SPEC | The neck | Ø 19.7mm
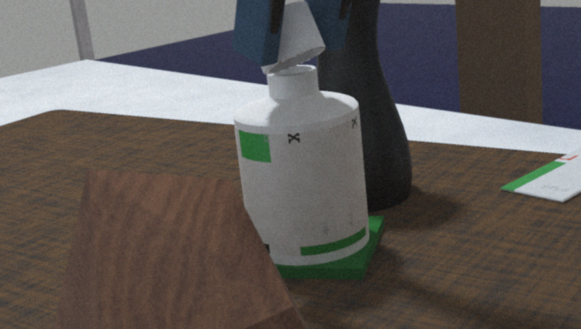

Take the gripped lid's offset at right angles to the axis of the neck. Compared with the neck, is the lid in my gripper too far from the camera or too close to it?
It's too close to the camera.
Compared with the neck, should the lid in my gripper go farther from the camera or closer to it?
It should go farther from the camera.
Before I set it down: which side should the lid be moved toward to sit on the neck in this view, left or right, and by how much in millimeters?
Left, 2 millimeters
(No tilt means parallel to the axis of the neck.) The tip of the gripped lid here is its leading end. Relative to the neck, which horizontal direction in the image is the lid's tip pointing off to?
Right
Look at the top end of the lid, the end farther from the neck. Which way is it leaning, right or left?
Left
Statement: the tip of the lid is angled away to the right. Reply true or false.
true
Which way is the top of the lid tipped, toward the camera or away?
away
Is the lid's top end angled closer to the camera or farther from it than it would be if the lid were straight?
It's angled farther from the camera.
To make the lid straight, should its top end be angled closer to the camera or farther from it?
It should be angled closer to the camera.
